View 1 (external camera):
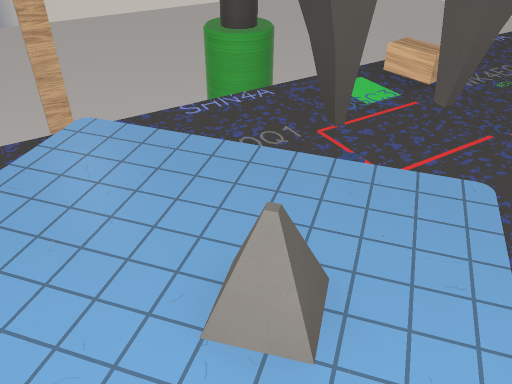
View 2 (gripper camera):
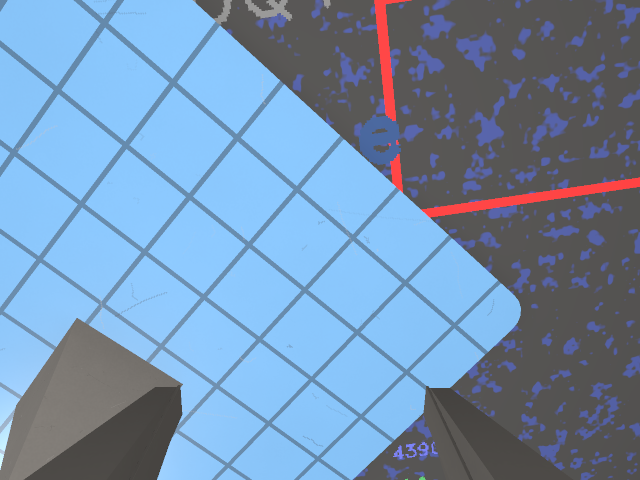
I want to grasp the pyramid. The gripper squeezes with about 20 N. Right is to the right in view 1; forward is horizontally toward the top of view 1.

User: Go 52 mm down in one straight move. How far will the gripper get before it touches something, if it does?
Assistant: All the way
